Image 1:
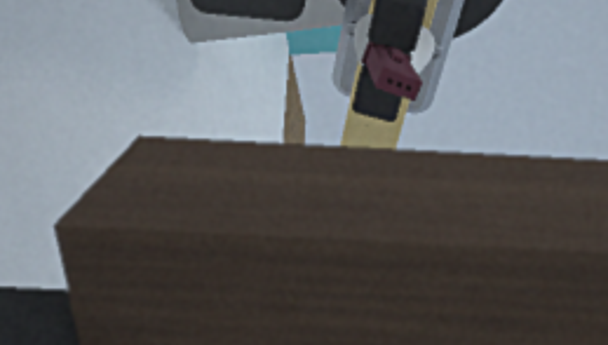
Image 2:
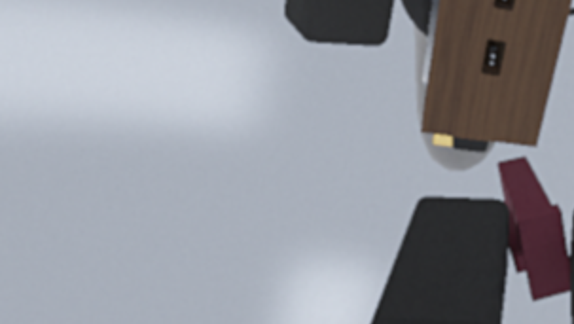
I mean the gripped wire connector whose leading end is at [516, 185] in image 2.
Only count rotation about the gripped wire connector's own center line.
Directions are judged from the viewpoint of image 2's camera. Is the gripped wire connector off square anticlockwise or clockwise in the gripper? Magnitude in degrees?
anticlockwise, 11 deg
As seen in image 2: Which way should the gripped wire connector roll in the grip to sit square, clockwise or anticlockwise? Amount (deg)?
clockwise, 11 deg
